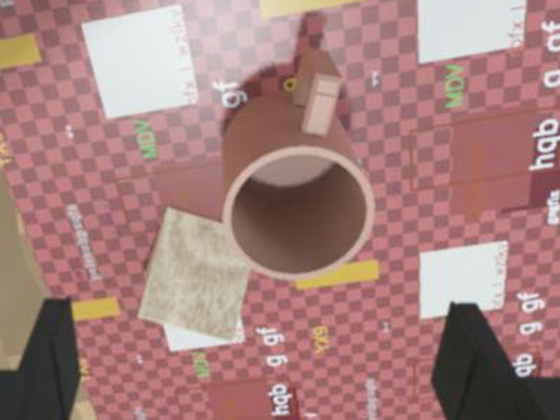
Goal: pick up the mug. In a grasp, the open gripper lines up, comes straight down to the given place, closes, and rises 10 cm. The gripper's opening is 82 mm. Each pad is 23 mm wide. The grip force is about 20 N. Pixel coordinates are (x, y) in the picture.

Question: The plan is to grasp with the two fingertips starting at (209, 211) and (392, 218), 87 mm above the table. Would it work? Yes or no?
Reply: No
